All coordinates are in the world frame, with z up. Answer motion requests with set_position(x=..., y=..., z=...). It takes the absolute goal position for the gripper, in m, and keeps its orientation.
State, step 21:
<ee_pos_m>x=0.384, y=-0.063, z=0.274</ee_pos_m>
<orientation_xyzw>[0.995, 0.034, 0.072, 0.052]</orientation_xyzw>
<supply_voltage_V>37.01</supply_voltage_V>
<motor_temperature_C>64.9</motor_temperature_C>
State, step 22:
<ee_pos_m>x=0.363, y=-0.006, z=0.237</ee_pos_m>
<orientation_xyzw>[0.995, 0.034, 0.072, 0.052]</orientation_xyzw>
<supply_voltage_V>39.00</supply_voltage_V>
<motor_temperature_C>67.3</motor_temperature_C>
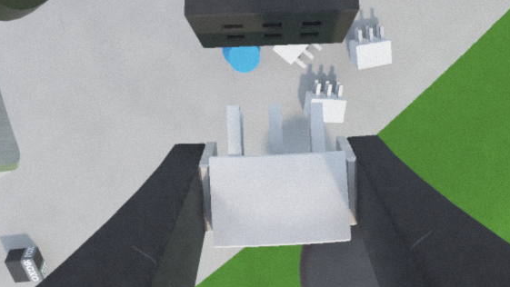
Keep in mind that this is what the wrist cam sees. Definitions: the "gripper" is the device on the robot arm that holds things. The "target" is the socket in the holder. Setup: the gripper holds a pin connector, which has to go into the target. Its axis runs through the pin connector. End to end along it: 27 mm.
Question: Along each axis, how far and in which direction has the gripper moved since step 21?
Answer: x=-0.021, y=0.057, z=-0.037
